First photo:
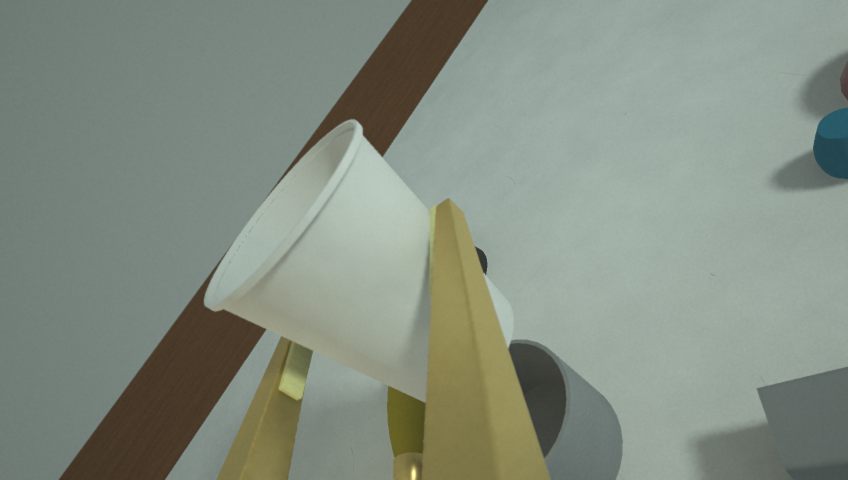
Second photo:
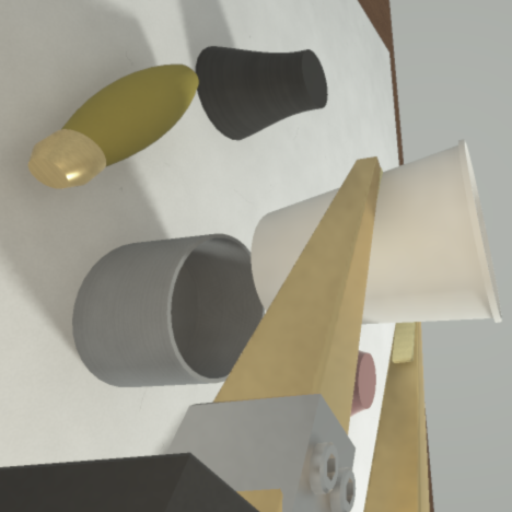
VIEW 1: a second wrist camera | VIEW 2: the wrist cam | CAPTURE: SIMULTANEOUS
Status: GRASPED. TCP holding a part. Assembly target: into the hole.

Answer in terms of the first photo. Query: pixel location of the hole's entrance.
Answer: (500, 409)
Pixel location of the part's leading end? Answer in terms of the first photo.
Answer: (462, 346)
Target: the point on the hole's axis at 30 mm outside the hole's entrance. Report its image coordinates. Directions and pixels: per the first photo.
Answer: (442, 369)
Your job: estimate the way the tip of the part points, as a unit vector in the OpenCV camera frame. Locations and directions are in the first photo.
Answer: [0.70, 0.59, 0.40]
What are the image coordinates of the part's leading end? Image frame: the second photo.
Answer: (285, 268)
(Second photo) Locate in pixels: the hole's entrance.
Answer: (224, 305)
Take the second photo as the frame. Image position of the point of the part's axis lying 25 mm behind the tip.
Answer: (347, 256)
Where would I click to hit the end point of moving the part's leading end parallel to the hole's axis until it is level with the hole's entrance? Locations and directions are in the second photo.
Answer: (242, 272)
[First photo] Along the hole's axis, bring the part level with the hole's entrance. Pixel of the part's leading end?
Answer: (493, 369)
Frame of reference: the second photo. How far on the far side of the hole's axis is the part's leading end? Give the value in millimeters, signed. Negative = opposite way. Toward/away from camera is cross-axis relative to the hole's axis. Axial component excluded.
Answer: 11.2
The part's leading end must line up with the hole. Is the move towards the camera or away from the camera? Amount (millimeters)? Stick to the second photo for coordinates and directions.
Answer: 11.2 mm towards
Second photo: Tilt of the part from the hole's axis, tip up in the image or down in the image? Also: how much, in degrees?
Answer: 5° down
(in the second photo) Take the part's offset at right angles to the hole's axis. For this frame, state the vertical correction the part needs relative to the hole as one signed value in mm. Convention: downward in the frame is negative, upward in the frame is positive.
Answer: -11.6 mm
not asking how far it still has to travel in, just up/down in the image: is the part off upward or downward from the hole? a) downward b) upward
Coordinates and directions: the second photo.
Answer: b
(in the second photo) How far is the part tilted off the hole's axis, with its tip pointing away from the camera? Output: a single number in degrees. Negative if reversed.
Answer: -1
